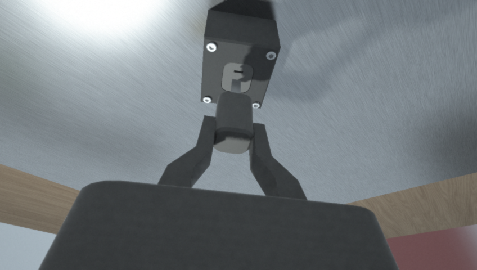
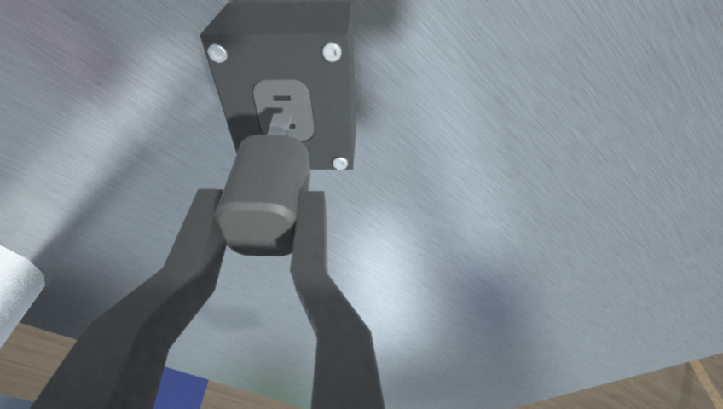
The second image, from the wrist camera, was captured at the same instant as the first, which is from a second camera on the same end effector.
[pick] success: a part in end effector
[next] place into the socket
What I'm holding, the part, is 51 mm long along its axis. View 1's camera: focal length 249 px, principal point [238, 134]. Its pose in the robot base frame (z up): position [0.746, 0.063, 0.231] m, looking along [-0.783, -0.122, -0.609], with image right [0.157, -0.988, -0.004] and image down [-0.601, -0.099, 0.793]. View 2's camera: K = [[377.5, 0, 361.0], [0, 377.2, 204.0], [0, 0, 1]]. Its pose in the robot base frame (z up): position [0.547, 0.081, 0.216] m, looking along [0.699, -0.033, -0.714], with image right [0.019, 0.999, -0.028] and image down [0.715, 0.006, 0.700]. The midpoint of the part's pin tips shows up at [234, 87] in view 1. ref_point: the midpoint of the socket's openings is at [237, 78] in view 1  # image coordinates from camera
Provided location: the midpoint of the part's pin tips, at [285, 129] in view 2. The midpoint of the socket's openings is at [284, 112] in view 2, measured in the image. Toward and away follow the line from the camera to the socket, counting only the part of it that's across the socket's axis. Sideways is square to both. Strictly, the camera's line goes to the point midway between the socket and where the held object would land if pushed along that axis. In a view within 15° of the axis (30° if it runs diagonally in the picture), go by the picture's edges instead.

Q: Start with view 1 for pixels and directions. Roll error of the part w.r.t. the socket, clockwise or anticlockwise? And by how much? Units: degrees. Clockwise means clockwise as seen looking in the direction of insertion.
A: 2° clockwise

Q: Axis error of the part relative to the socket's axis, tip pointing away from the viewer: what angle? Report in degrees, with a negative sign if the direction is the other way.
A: 2

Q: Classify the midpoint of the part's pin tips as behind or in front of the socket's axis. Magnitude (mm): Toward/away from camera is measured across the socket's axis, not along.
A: 1.0 mm in front
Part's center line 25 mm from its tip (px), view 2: [273, 173]
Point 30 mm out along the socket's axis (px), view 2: [269, 159]
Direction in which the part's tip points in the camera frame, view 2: [0.01, -0.73, 0.69]
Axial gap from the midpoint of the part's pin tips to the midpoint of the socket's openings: 10.6 mm
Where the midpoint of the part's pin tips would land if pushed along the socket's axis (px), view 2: [289, 114]
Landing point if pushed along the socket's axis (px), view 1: [234, 77]
